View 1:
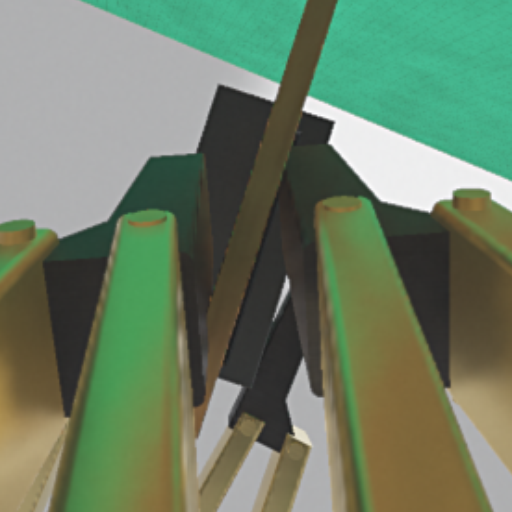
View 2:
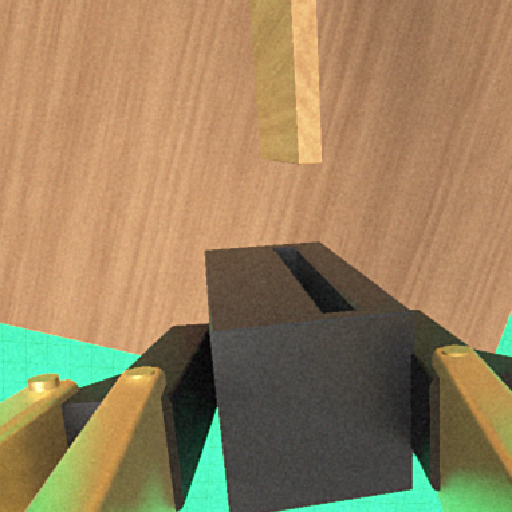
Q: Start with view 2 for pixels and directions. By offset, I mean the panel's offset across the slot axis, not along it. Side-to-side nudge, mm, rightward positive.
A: 4.0 mm
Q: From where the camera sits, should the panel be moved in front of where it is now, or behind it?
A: in front
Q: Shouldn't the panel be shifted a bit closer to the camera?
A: Yes
